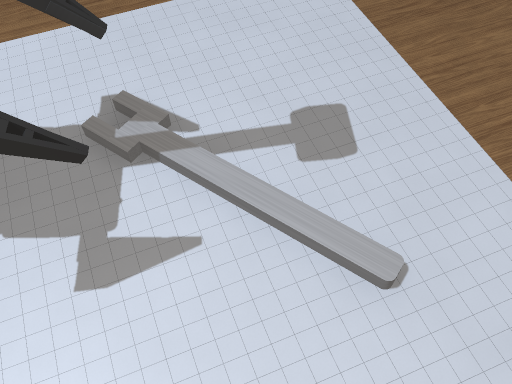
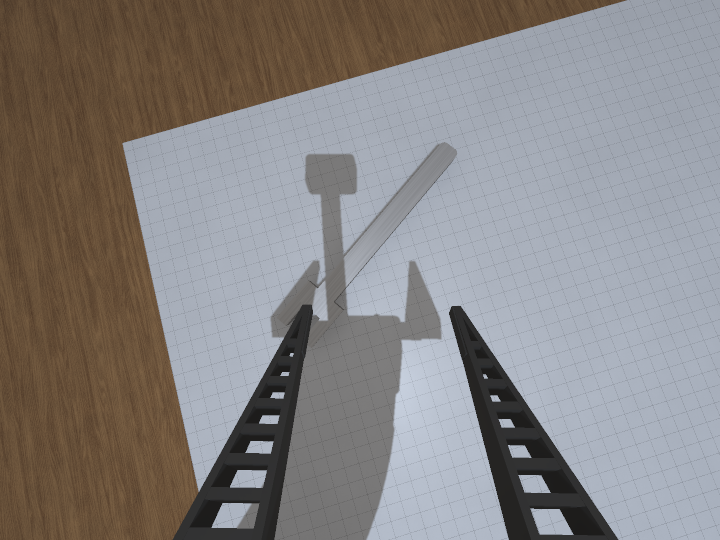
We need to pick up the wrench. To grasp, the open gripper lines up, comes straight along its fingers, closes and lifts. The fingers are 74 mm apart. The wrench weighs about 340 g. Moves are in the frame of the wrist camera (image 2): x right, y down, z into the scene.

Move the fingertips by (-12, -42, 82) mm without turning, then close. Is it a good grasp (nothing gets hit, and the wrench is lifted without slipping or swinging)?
No

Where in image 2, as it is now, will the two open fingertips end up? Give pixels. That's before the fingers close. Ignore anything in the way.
(315, 244) and (402, 245)

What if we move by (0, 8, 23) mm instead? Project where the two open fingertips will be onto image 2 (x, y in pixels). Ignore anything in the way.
(319, 315) and (437, 316)

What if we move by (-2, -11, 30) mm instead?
(317, 284) and (430, 285)
